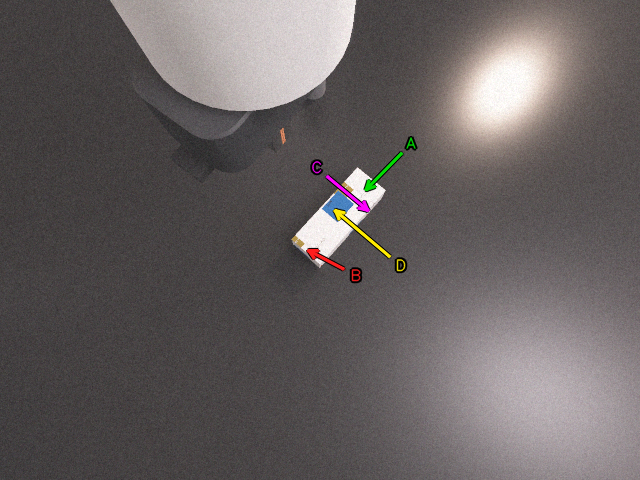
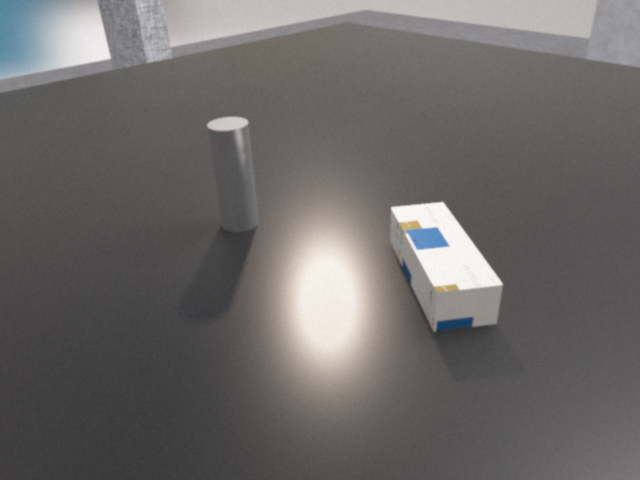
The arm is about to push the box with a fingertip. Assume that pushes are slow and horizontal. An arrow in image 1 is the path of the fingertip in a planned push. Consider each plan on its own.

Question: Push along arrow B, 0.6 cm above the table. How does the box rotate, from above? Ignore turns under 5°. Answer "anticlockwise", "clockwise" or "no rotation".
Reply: clockwise

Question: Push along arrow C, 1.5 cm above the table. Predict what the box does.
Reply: It slides, and turns clockwise by about 40° (seen from above).

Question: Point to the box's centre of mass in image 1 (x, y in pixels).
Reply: (338, 218)
